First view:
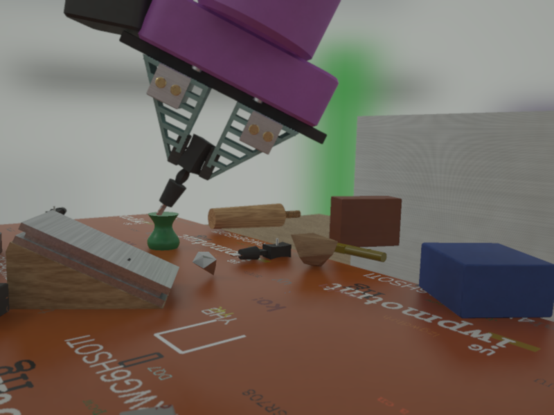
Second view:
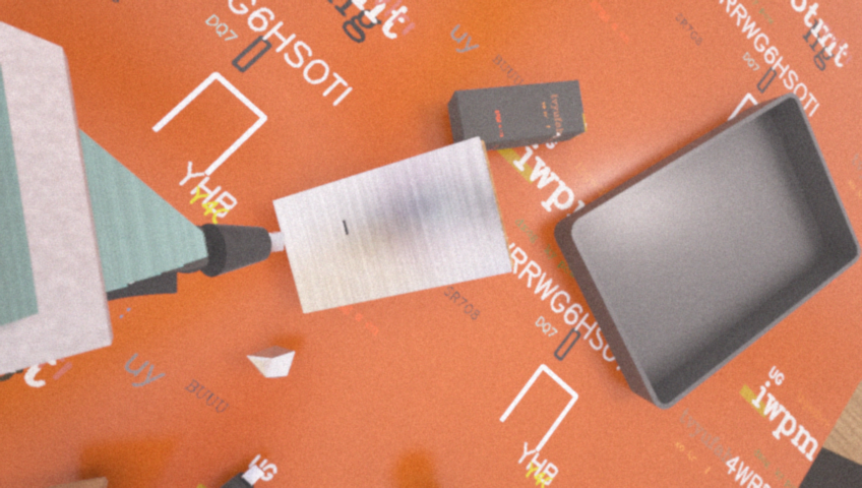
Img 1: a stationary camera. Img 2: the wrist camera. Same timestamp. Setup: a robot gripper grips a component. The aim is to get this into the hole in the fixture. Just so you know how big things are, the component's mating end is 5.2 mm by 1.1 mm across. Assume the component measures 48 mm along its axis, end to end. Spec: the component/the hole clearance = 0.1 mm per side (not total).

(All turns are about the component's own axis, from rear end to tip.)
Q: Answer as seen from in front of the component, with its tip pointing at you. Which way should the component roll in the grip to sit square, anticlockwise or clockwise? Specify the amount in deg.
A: clockwise, 22.0°
